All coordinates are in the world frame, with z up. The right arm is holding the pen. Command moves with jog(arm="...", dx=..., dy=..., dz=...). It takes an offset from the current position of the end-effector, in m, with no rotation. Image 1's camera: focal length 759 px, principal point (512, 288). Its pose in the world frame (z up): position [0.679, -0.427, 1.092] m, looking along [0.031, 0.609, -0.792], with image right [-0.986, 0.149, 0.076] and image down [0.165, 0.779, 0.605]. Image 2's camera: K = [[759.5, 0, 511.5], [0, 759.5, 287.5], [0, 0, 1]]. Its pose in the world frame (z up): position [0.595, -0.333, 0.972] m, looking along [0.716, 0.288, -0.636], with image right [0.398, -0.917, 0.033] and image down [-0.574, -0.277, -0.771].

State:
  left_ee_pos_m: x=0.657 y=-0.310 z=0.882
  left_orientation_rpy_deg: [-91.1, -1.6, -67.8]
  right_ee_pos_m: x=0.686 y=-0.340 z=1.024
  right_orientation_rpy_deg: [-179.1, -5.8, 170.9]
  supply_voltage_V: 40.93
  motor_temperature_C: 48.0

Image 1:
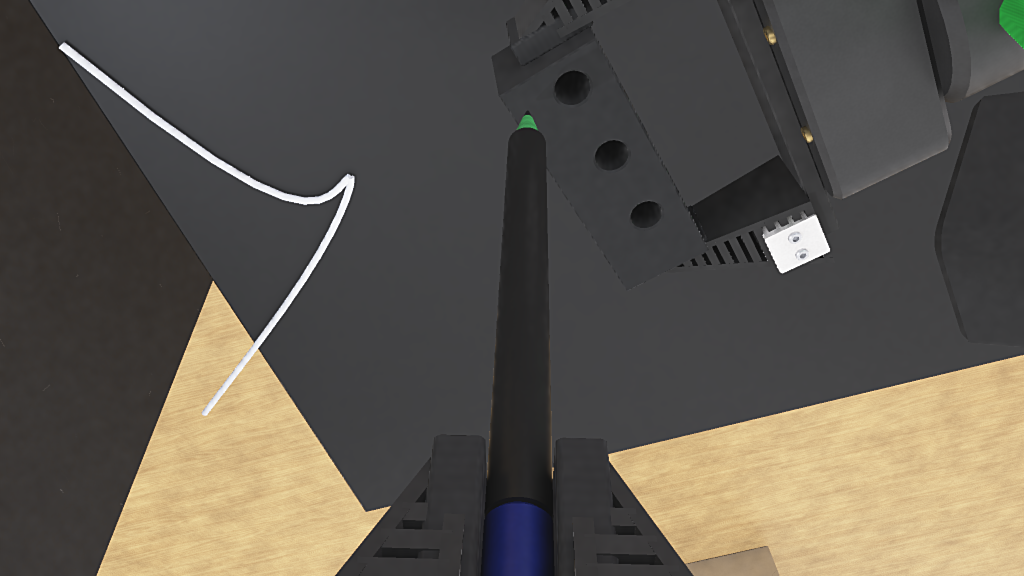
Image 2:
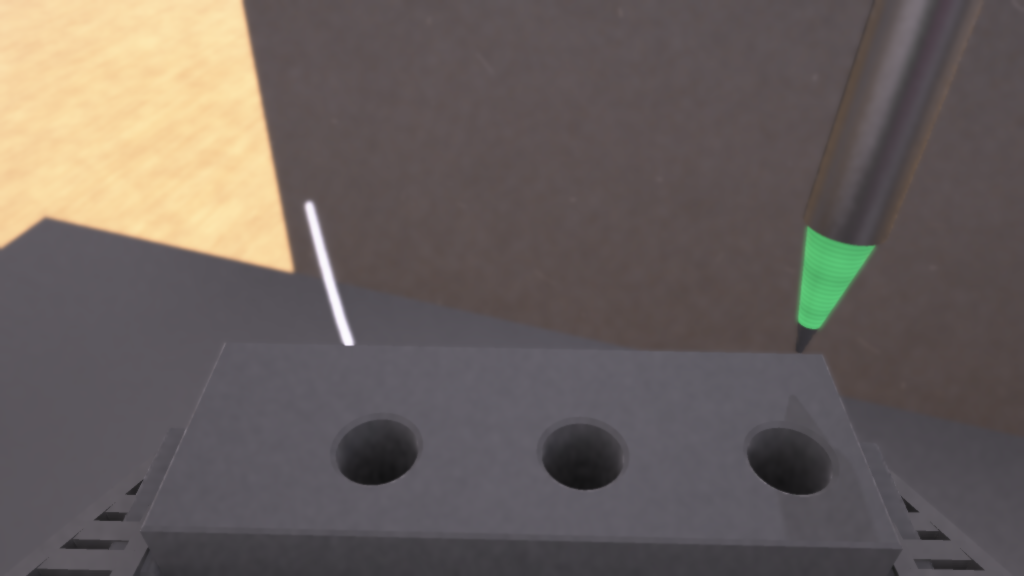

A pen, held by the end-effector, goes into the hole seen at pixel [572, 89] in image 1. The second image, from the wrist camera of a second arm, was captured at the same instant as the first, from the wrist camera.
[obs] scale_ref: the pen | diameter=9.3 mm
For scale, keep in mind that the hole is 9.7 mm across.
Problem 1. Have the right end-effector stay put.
jog(arm="right", dx=0.000, dy=0.000, dz=0.000)
